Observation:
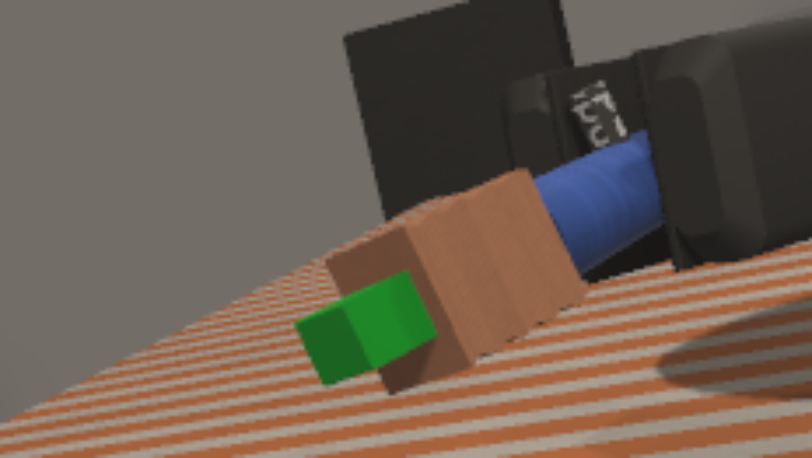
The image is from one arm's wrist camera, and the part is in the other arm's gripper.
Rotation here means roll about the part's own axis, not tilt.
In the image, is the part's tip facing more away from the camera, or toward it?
toward
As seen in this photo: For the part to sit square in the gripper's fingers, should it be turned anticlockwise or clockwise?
clockwise
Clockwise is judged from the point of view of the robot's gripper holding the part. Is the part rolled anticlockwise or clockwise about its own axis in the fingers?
clockwise
